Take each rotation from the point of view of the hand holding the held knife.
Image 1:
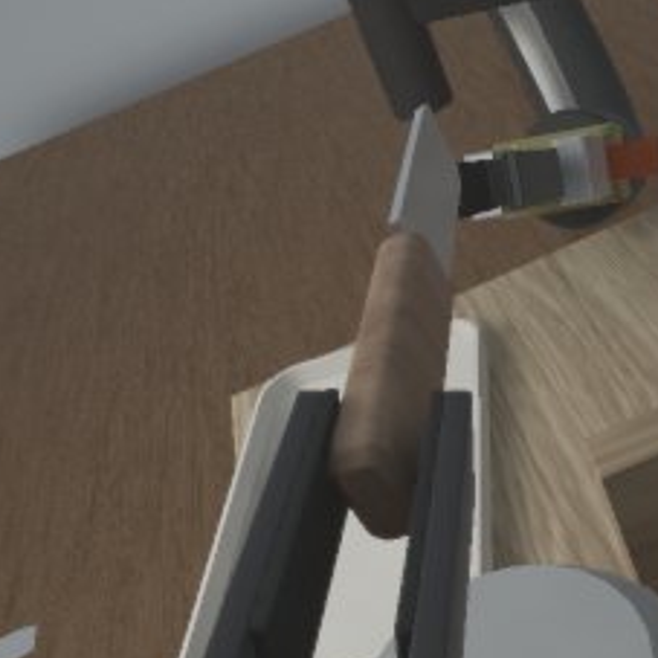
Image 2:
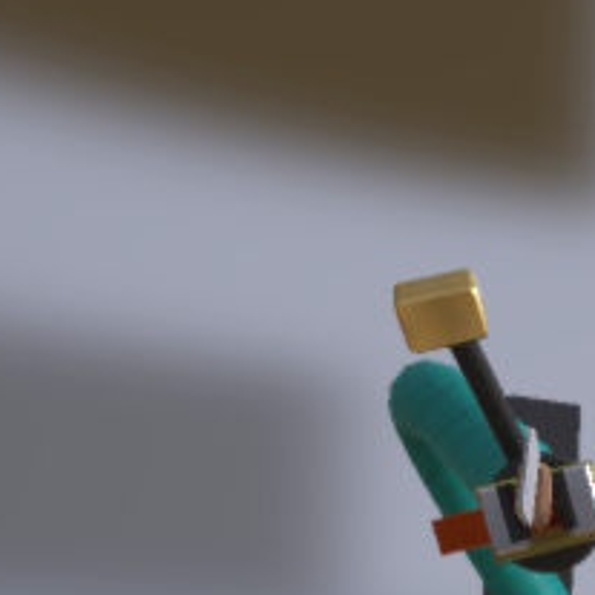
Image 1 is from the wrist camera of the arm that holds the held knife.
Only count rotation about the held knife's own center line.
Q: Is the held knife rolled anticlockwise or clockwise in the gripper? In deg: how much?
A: 22° anticlockwise

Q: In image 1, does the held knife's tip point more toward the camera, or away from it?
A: Away

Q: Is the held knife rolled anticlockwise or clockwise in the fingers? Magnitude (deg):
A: 22° anticlockwise

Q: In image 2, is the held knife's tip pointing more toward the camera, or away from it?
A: Toward
